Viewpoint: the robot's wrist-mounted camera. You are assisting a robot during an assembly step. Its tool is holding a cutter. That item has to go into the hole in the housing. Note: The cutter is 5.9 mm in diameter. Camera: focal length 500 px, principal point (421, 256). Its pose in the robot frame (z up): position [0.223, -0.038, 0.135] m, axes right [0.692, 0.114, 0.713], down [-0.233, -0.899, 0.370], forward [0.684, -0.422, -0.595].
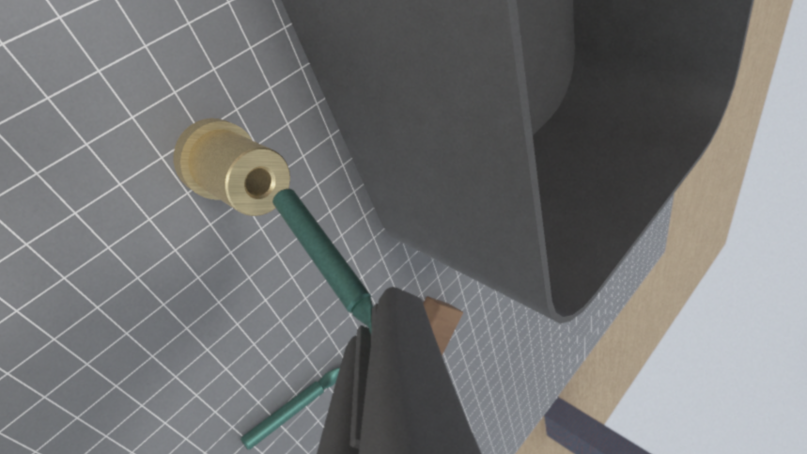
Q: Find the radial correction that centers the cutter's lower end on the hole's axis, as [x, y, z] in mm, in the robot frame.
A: [0.1, 0.3, 0.0]

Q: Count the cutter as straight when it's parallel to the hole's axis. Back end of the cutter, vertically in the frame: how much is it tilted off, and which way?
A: 20°, down

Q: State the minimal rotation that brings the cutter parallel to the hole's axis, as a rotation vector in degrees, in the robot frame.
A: [-21, 4, 0]

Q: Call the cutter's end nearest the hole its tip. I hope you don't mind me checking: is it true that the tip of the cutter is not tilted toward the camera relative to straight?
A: No

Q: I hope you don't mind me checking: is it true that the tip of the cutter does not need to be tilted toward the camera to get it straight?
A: Yes

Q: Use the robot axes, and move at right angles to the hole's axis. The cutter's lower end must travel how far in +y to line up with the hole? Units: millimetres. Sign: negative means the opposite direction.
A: 0.3

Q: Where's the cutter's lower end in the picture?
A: (283, 196)

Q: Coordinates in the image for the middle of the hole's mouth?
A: (260, 182)

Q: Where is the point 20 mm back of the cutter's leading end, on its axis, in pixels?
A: (324, 254)

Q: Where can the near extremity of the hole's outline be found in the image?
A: (248, 176)

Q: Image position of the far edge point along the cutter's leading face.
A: (289, 199)

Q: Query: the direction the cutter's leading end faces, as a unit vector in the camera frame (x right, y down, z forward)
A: [-0.58, -0.69, 0.44]

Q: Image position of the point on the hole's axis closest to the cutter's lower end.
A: (283, 195)

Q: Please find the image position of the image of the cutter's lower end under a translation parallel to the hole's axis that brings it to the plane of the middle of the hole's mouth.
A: (260, 184)
